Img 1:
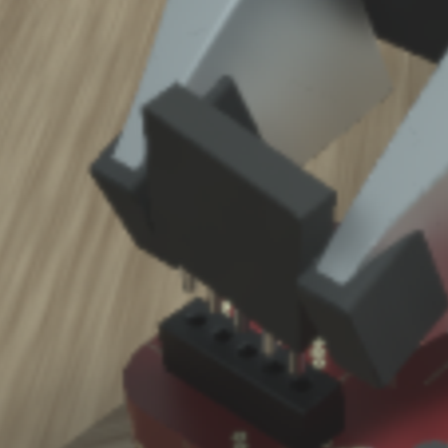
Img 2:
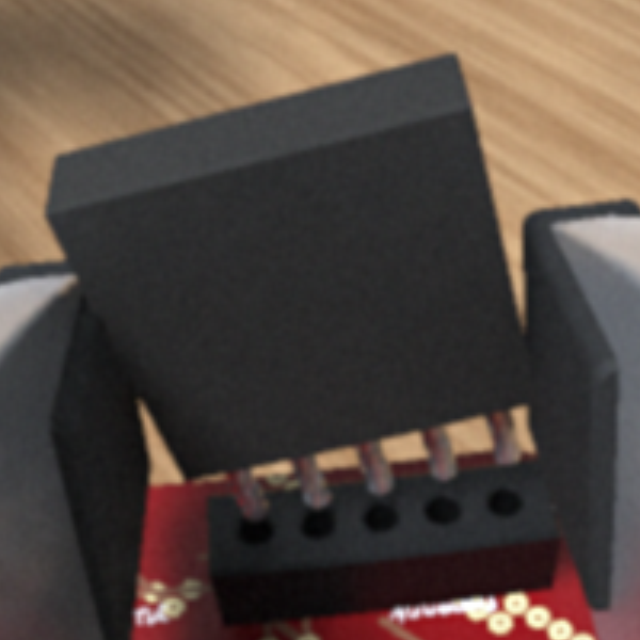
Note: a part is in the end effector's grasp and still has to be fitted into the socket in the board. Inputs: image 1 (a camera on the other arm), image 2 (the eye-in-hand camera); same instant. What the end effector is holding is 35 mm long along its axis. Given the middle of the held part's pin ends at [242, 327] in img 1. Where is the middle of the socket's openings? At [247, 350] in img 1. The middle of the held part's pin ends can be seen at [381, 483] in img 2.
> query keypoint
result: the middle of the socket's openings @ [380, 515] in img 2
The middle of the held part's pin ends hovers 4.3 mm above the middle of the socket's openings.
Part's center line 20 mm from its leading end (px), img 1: [239, 230]
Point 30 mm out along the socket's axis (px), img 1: [227, 174]
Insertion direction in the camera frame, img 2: [0.08, 0.77, 0.64]
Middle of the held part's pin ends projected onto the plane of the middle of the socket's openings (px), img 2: [383, 512]
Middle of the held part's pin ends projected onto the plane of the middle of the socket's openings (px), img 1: [244, 350]
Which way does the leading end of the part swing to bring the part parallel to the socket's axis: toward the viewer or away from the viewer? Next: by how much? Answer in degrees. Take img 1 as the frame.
11° toward
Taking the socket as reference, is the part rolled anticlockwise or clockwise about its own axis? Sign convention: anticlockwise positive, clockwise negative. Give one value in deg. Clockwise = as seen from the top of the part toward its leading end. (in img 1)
0
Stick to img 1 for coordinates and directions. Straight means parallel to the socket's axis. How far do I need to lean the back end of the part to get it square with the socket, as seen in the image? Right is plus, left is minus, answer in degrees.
-3°
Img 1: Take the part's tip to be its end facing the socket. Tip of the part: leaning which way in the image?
Left
